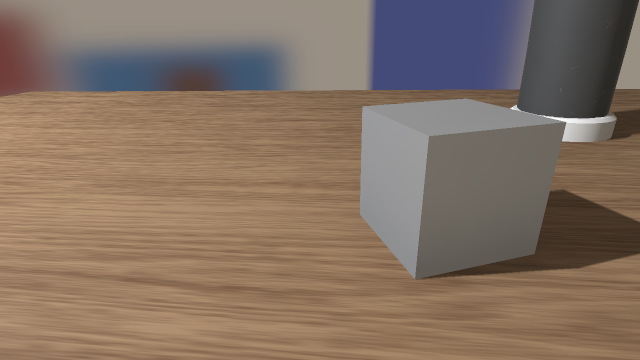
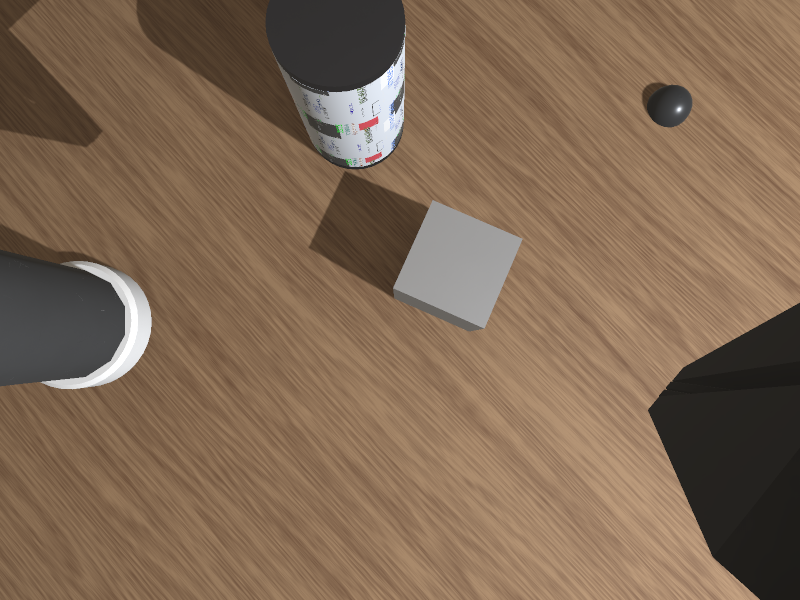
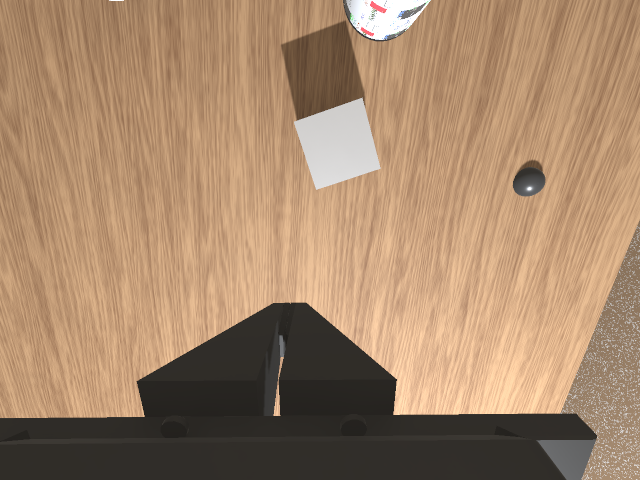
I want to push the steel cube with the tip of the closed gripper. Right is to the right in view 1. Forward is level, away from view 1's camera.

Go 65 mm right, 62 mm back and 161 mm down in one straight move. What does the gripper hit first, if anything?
Nothing
